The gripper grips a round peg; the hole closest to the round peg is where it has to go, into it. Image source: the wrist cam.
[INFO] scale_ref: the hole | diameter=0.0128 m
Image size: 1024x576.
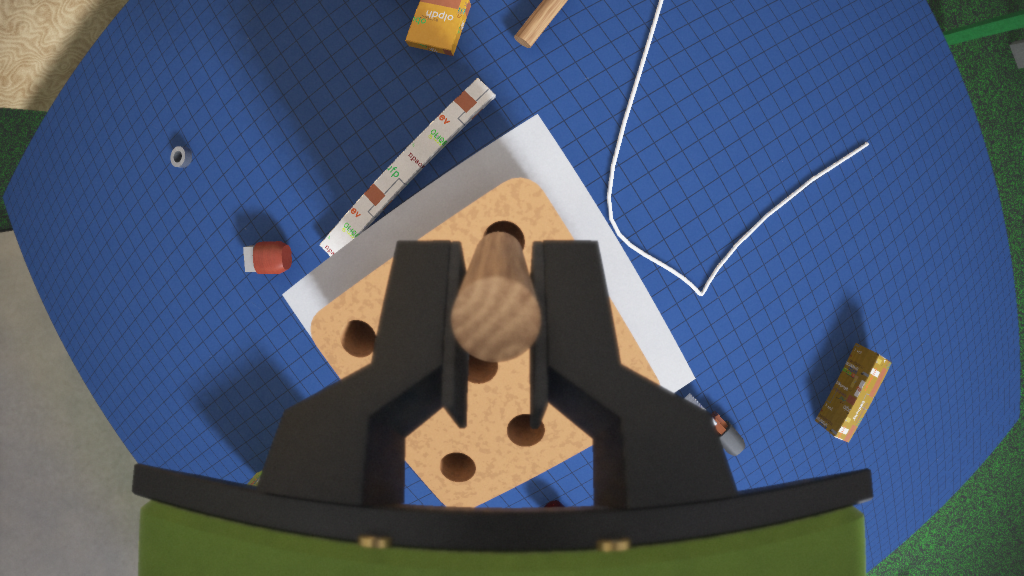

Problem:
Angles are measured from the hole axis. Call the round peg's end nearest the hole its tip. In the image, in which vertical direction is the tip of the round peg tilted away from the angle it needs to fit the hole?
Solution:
Up

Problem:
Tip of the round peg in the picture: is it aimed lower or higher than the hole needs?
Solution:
higher

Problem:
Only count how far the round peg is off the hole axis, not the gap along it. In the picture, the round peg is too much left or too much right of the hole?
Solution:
Too much left

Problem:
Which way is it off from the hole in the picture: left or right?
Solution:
Left

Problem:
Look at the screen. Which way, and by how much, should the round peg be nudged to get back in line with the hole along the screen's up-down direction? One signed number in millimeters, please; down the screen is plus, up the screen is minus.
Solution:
-1 mm

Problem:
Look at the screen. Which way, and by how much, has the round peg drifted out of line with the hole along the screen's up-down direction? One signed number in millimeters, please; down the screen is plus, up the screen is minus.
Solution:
+1 mm
